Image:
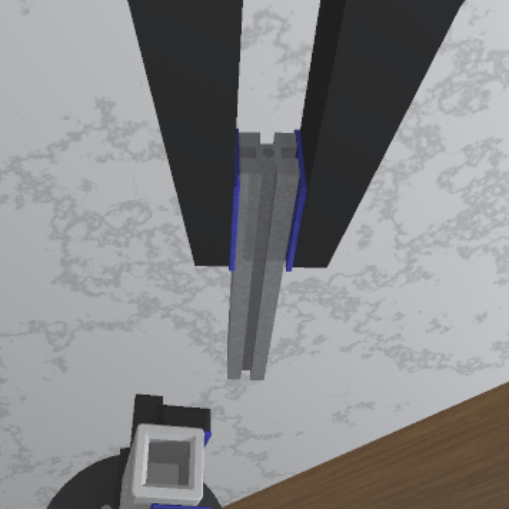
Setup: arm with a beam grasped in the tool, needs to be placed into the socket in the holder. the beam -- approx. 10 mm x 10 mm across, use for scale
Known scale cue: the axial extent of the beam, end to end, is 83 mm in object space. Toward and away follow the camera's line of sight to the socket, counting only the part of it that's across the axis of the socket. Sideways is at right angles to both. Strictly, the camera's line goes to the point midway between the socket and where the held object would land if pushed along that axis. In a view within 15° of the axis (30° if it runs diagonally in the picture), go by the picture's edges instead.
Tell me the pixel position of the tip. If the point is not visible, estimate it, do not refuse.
x=245, y=362
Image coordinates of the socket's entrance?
x=169, y=460
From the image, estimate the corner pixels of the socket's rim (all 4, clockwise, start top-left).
x=149, y=436, x=191, y=440, x=189, y=484, x=146, y=481
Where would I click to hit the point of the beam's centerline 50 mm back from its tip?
x=256, y=260
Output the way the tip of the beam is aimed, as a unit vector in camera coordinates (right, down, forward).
[-0.01, 0.65, 0.76]
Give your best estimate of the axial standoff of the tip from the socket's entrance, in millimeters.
1.1 mm
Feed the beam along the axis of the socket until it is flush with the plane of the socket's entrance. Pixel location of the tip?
x=244, y=364
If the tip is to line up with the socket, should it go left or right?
left
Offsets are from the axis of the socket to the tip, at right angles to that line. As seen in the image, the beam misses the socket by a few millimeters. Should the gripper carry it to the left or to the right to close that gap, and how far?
To the left, 6.0 mm
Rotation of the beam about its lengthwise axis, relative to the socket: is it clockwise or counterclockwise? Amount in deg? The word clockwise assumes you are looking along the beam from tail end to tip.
0.0 degrees
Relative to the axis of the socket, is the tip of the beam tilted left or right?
right
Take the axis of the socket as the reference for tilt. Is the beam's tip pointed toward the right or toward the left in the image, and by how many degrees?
Toward the right, 9.6°
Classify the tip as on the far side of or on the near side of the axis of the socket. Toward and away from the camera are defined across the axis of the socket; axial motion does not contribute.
far side
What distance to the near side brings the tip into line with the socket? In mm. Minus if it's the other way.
32.7
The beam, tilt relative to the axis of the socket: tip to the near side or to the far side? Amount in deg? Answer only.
far side, 4.9 degrees
